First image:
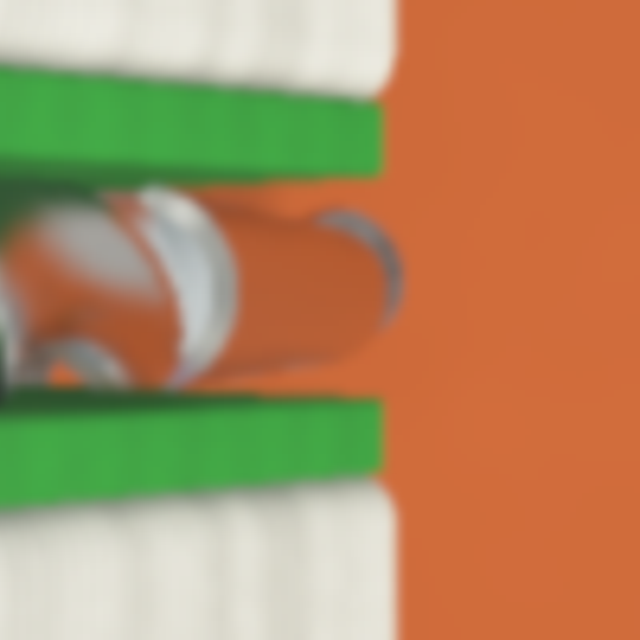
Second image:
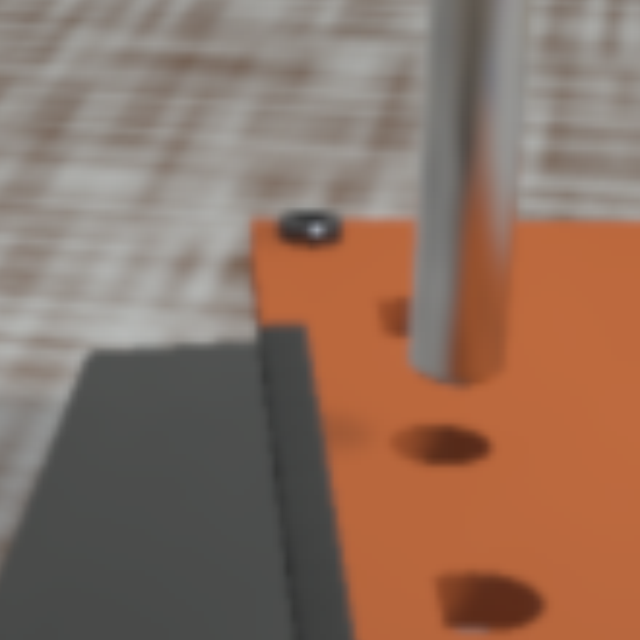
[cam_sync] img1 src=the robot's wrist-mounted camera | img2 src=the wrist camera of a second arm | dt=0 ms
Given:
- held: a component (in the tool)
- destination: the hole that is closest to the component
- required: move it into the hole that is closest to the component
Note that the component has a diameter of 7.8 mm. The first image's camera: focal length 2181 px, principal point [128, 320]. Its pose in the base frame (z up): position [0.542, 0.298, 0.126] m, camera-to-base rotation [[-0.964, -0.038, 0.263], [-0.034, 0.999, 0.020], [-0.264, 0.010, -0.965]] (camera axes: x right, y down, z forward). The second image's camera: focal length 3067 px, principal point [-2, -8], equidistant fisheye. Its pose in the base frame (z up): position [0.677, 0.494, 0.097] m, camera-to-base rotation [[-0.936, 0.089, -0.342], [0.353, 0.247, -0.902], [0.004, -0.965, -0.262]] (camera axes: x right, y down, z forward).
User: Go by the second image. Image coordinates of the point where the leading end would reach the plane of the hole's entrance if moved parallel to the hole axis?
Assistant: [451, 447]
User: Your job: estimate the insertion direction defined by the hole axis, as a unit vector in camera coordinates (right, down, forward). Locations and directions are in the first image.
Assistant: [0.26, -0.01, 0.96]
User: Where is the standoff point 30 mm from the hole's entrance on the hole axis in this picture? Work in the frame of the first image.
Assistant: [218, 274]
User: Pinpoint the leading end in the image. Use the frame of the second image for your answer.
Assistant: [456, 371]
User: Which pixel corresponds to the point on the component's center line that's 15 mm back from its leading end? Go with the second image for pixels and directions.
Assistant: [468, 190]
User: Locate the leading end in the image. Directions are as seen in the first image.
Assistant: [320, 295]
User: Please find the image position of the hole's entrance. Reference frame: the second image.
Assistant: [440, 444]
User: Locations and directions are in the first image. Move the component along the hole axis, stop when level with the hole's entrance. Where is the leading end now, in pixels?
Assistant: [340, 295]
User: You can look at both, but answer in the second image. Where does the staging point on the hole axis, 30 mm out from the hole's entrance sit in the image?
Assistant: [460, 84]
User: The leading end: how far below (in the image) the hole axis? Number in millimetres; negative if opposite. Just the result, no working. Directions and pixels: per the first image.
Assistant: 0.9
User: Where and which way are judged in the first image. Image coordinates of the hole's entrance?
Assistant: [332, 279]
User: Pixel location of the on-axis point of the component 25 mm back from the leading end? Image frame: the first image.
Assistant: [227, 293]
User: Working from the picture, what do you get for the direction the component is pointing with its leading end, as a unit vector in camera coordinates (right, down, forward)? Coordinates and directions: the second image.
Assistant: [-0.01, 0.97, 0.26]
